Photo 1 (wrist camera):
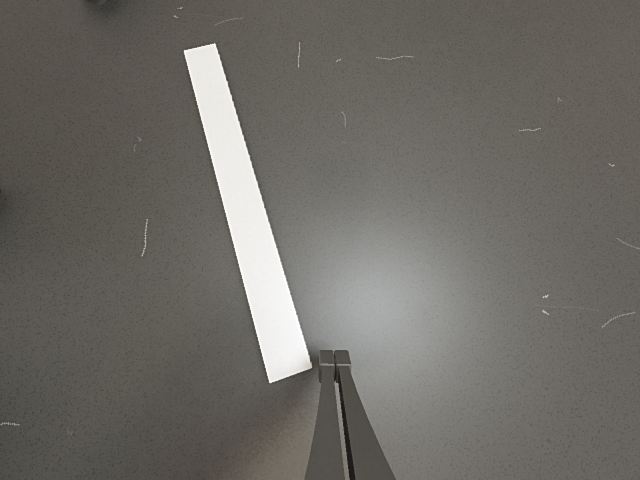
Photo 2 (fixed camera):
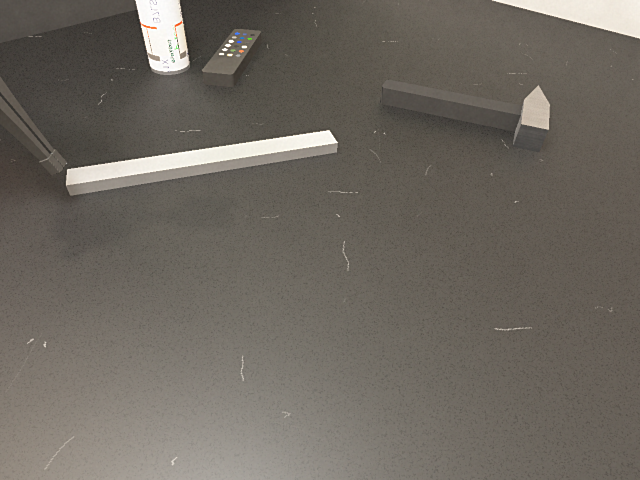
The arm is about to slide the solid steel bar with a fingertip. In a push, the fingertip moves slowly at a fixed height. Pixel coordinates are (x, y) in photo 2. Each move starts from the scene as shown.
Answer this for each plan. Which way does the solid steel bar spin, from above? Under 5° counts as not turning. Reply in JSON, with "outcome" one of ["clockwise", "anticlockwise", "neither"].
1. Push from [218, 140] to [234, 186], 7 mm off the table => {"outcome": "clockwise"}
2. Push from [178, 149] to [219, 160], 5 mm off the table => {"outcome": "neither"}
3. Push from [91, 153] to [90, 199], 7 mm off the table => {"outcome": "anticlockwise"}
